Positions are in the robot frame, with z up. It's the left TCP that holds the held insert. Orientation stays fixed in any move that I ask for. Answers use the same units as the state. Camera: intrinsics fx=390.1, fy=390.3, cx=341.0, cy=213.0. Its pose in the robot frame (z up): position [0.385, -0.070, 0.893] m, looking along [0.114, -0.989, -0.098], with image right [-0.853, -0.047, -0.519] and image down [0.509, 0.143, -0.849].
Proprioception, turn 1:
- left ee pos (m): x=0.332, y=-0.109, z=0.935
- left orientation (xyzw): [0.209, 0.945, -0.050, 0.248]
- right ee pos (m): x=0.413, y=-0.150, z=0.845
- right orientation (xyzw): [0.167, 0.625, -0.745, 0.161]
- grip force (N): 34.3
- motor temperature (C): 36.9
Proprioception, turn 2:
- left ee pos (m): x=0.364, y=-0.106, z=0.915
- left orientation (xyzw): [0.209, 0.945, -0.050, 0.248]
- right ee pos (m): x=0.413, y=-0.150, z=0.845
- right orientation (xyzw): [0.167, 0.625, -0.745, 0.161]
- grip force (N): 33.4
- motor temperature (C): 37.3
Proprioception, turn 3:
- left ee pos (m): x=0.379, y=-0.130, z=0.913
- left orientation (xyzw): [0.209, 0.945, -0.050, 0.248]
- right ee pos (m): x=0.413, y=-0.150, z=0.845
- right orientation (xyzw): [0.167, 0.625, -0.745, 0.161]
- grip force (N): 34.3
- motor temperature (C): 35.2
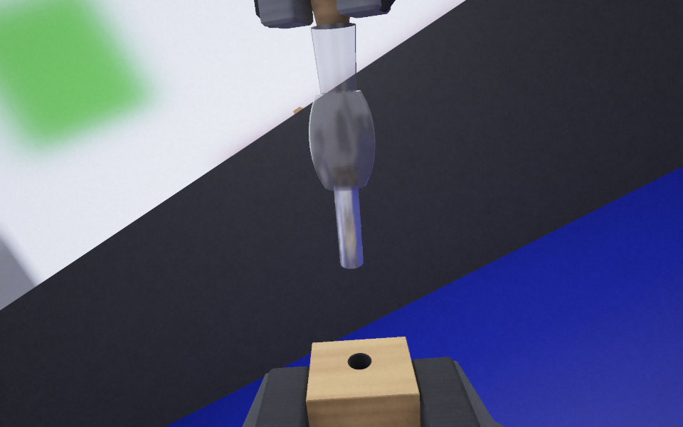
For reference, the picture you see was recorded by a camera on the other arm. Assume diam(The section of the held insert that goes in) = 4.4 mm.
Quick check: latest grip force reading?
34.3 N
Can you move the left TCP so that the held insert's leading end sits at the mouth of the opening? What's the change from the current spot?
x=0.010, y=-0.004, z=-0.020
